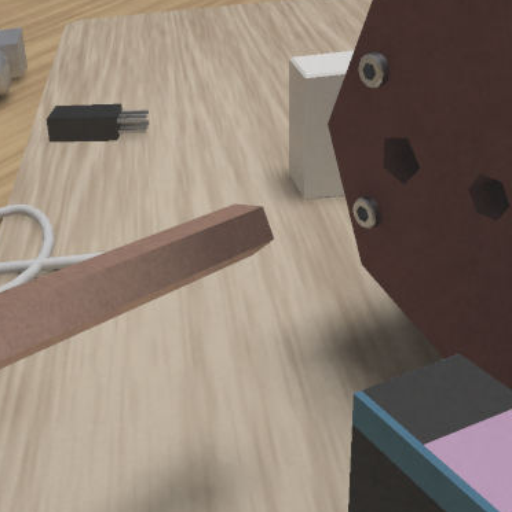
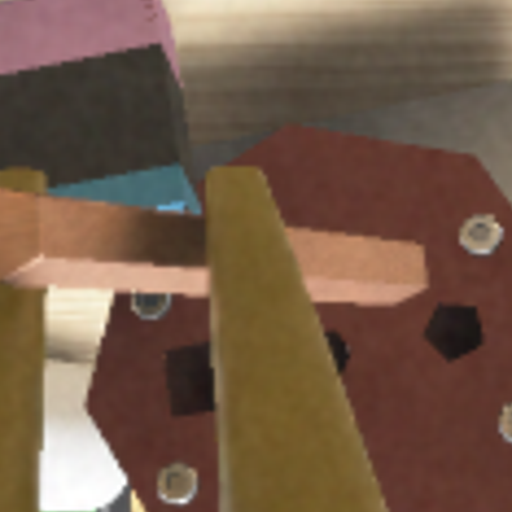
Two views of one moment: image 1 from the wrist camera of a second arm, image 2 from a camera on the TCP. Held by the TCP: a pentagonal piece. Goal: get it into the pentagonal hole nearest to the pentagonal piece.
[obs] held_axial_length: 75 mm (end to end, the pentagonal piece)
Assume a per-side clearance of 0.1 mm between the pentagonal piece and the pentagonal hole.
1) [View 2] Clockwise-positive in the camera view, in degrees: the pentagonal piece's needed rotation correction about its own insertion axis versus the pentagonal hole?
-6°
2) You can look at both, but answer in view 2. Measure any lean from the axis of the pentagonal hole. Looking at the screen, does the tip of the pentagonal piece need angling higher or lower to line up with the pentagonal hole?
Lower
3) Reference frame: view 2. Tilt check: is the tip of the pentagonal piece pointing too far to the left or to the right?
right
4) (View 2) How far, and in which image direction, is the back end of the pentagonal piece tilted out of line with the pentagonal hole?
17° to the left
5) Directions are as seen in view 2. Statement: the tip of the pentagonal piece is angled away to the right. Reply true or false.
true
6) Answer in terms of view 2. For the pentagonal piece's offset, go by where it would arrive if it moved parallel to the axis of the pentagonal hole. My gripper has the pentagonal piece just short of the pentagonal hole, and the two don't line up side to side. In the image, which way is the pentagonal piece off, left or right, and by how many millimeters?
Left, 3.8 mm
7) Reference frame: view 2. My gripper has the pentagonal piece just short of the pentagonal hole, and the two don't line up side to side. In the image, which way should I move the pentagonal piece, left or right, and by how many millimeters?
Right, 3.8 mm
